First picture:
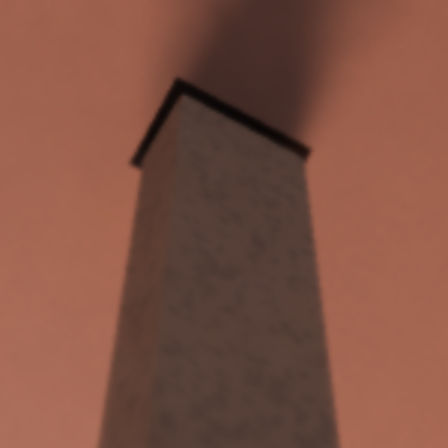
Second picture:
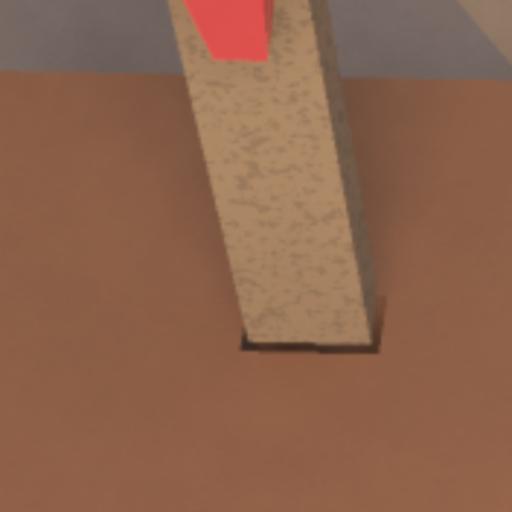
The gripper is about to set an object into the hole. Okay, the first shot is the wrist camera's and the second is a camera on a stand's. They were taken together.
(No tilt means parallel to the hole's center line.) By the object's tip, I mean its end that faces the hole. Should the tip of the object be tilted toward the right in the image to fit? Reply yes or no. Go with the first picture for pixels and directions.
no
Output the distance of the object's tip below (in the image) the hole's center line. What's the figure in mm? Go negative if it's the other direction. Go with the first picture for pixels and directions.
0
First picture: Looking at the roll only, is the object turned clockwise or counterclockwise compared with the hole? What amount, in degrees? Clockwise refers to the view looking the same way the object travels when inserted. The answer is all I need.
0°
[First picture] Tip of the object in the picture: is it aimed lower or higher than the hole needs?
higher
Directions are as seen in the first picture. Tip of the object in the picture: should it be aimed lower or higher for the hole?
lower
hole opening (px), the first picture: (221, 156)
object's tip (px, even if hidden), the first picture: (223, 157)
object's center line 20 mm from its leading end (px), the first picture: (222, 263)
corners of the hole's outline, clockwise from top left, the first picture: (176, 75), (313, 148), (267, 236), (128, 164)
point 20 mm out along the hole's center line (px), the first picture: (255, 200)
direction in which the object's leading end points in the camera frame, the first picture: [-0.05, -0.19, 0.98]
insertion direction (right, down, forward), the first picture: [-0.19, 0.04, 0.98]
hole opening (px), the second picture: (314, 323)
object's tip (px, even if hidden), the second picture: (313, 315)
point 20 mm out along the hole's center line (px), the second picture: (298, 173)
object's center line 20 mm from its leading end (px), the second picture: (291, 207)
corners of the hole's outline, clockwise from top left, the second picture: (250, 292), (387, 295), (378, 354), (239, 351)
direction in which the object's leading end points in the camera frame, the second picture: [0.05, 0.55, 0.84]
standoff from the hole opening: 1 mm
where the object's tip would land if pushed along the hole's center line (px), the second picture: (314, 322)
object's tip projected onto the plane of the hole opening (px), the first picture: (222, 155)
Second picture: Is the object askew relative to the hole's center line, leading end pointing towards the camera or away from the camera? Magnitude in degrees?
15° away
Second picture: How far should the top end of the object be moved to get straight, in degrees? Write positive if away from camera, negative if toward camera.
+15°
